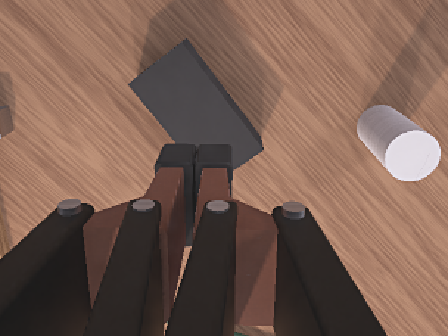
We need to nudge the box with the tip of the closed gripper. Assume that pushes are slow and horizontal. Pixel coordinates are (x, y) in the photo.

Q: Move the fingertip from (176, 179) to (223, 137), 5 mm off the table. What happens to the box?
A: It slides, and turns counterclockwise by about 35° (seen from above).
